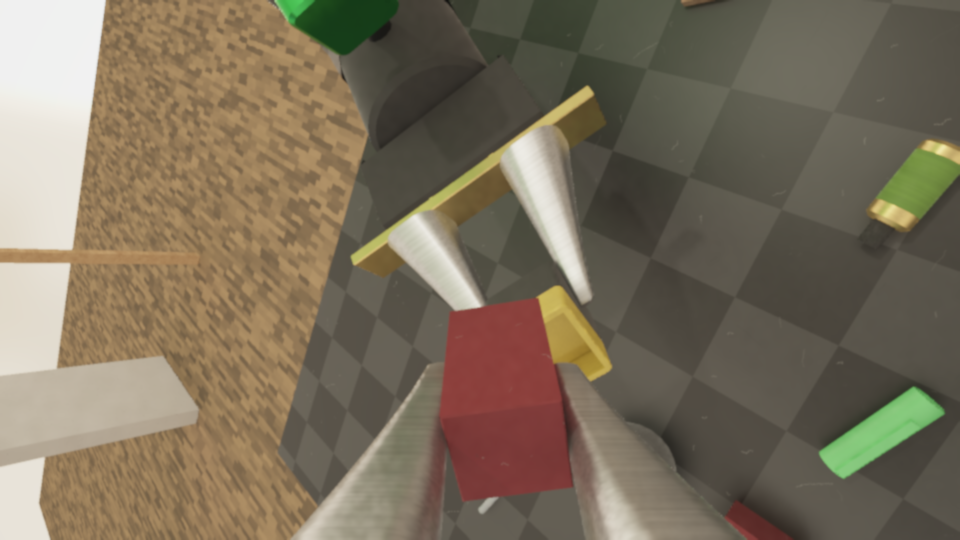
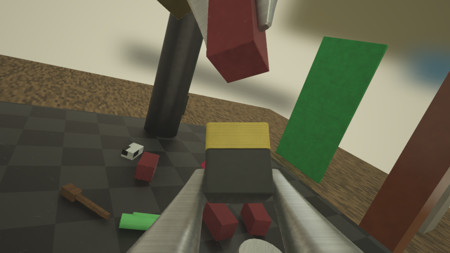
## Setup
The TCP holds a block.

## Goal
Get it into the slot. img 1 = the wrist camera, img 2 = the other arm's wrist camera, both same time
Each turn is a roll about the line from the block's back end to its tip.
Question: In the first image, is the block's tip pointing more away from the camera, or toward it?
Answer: away
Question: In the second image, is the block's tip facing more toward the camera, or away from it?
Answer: toward
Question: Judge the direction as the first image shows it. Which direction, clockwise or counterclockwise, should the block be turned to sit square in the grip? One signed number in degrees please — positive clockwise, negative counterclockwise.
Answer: +10
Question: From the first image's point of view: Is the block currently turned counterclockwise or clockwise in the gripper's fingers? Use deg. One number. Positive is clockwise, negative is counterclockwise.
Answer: -10
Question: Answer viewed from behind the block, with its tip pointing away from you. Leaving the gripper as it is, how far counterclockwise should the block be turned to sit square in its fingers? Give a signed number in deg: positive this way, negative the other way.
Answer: -10
